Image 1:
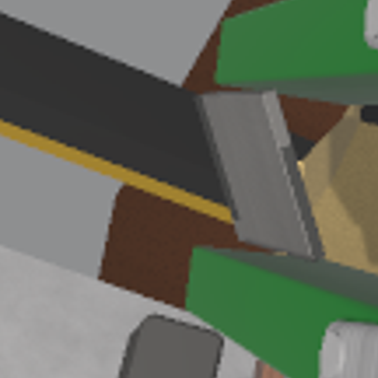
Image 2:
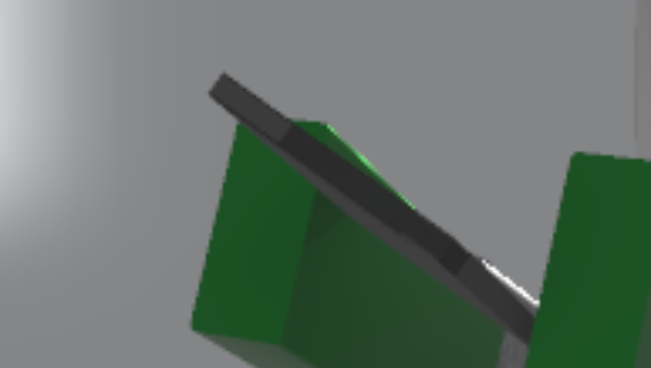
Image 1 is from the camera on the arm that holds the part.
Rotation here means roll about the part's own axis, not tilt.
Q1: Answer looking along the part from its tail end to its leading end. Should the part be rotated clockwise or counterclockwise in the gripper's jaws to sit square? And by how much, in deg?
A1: 26° clockwise
